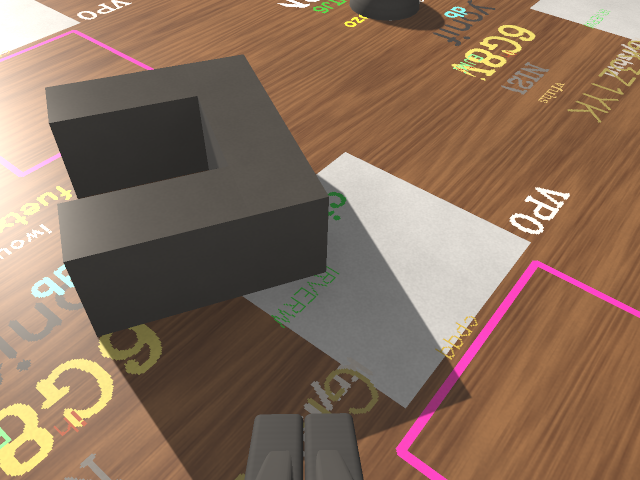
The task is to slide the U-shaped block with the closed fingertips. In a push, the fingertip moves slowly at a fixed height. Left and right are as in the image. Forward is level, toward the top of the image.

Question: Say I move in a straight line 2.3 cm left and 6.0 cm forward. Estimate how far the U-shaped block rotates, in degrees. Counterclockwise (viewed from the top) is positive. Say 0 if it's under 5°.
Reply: 0

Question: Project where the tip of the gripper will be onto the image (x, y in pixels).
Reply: (222, 222)

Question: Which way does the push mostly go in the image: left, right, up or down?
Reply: up

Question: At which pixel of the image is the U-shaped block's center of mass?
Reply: (196, 172)
